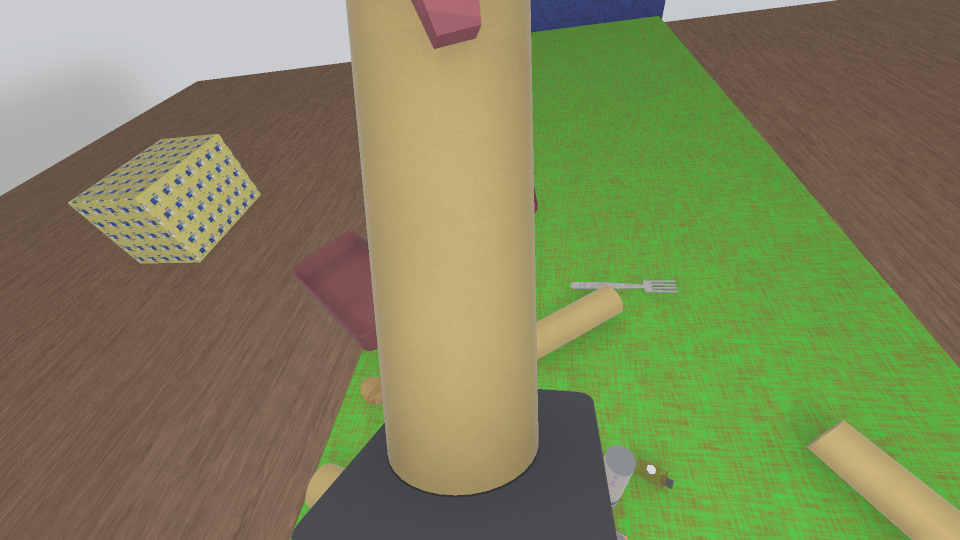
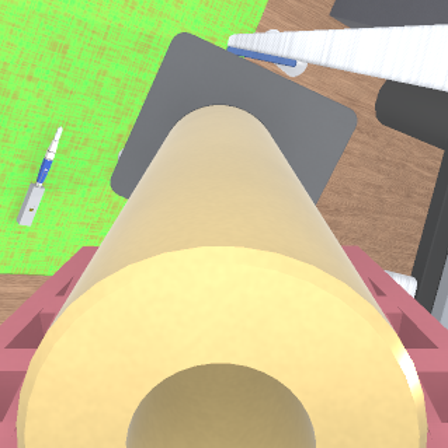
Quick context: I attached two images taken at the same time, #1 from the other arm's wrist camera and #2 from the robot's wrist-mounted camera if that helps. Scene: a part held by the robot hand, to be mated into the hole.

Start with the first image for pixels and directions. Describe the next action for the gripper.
It's lined up and straight, so push it straight in.

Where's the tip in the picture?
(463, 437)

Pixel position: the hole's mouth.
(463, 438)

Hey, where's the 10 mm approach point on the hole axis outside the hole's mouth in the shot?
(461, 401)

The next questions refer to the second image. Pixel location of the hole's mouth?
(219, 162)

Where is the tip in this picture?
(219, 162)

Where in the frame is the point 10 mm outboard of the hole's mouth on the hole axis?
(218, 169)

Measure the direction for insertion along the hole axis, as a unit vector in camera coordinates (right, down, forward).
[0.03, -0.15, 0.99]

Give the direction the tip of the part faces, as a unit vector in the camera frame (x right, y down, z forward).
[0.01, -0.17, 0.99]

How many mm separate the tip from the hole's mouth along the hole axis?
0 mm

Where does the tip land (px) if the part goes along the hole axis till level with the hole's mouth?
(219, 162)

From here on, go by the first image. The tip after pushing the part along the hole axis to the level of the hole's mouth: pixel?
(463, 438)
